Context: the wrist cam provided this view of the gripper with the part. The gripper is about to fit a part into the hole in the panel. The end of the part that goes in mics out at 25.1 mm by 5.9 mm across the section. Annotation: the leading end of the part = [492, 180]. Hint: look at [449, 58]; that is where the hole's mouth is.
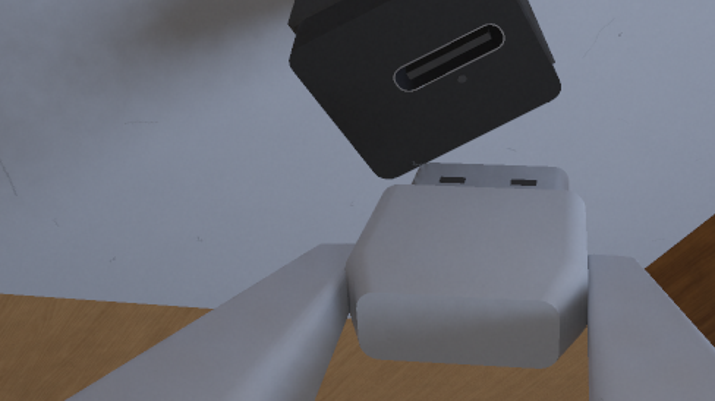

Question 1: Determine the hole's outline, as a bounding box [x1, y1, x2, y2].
[395, 25, 502, 89]
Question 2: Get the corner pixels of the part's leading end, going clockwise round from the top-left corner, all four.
[416, 161], [569, 166], [568, 199], [418, 193]
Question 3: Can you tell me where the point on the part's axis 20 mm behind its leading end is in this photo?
[474, 255]
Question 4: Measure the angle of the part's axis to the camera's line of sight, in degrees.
30
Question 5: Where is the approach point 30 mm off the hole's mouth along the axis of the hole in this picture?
[462, 143]
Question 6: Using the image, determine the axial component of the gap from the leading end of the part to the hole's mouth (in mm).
39.9
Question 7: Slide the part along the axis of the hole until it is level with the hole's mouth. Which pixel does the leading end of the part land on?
[467, 57]
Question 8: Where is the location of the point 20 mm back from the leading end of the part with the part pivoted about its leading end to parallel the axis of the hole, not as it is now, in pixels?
[512, 278]
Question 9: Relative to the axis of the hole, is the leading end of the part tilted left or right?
right
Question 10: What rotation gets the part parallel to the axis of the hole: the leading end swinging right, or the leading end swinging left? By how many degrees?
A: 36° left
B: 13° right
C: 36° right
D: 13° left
D
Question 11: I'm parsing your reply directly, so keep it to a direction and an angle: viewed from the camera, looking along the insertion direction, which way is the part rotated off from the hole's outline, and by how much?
clockwise 26°
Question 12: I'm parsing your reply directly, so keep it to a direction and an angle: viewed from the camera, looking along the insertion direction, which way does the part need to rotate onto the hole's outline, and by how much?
counterclockwise 26°
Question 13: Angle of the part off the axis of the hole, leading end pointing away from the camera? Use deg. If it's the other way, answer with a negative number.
14
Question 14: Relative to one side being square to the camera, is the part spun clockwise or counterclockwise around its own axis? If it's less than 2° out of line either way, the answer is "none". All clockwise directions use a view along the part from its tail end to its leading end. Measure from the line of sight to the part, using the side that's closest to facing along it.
counterclockwise
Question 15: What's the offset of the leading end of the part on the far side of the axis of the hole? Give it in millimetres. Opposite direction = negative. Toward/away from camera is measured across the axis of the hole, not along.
0.8
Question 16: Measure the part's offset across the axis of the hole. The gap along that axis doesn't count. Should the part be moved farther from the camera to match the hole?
No
